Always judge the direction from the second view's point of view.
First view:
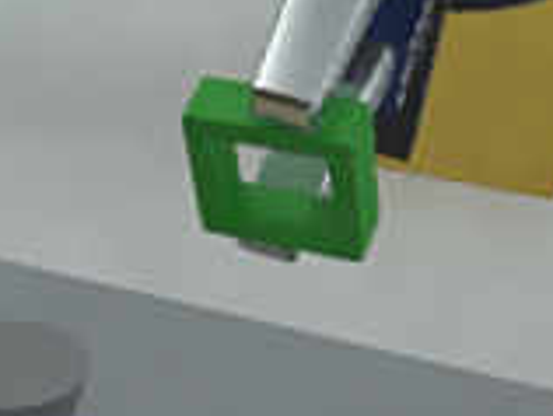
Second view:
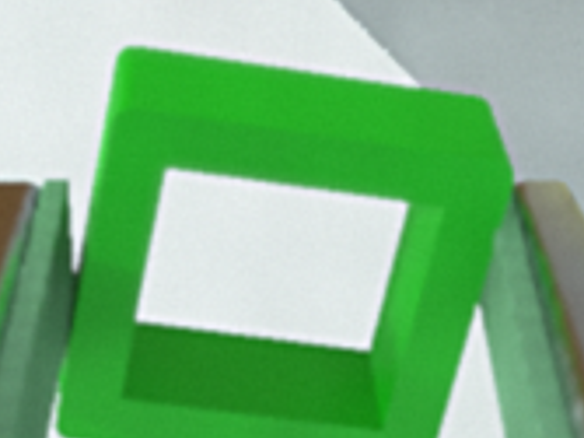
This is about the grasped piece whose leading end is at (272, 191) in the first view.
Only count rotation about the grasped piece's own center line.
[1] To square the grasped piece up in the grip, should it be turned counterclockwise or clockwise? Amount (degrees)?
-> 11° counterclockwise
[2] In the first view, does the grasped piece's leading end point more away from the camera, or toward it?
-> Toward
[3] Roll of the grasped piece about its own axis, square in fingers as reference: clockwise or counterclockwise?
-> Clockwise
